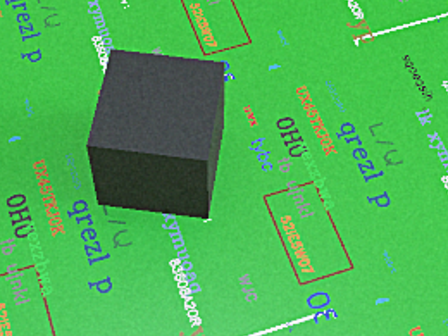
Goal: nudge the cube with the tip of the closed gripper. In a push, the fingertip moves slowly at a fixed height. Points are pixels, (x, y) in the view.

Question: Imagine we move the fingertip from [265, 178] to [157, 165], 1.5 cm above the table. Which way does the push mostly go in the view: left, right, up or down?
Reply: left

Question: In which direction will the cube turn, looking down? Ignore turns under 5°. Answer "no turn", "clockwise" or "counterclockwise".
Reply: clockwise
